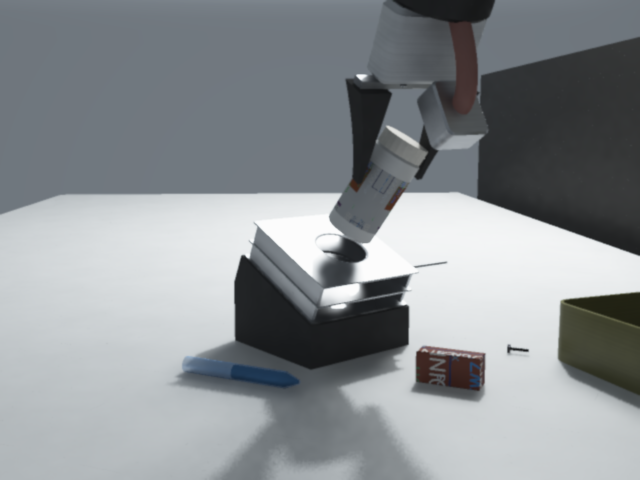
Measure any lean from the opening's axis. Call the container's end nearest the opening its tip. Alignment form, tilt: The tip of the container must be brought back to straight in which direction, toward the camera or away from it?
The tip must be brought back 11° away from the camera.
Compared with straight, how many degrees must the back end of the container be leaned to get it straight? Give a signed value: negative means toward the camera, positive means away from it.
-11°
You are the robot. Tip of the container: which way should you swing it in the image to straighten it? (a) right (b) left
a
